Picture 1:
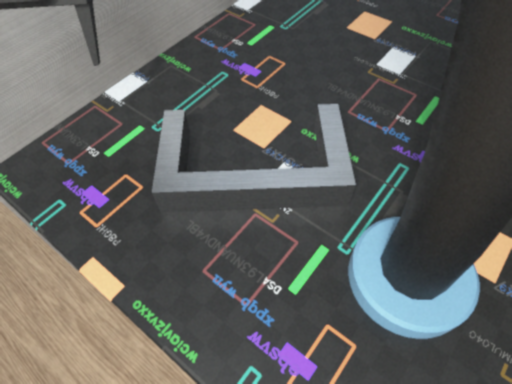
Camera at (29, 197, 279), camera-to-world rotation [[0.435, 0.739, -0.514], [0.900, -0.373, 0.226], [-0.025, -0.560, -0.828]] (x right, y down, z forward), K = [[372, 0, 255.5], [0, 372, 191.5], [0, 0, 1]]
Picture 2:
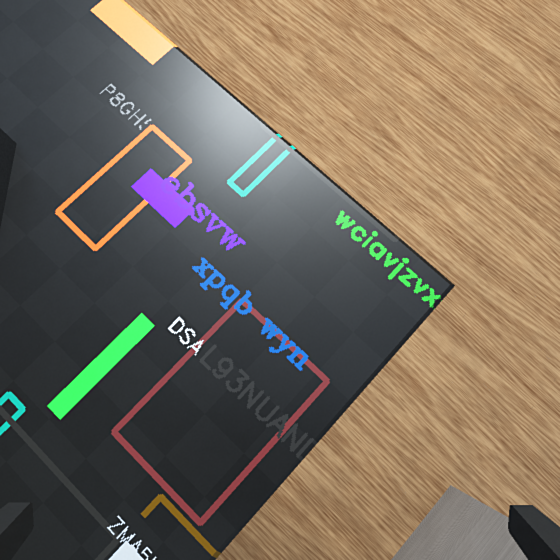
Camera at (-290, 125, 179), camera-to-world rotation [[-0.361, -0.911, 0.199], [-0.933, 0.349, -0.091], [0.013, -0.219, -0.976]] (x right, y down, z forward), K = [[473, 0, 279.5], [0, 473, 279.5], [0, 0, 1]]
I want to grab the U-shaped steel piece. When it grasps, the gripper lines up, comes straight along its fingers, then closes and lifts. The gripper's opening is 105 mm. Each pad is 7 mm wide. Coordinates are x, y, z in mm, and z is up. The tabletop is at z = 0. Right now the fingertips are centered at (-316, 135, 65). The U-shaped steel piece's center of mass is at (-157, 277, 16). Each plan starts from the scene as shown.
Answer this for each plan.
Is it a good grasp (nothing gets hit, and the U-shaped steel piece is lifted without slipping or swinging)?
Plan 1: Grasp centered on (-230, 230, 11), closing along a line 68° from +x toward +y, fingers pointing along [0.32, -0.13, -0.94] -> No.
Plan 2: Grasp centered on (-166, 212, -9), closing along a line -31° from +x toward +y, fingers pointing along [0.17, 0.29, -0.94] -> No.
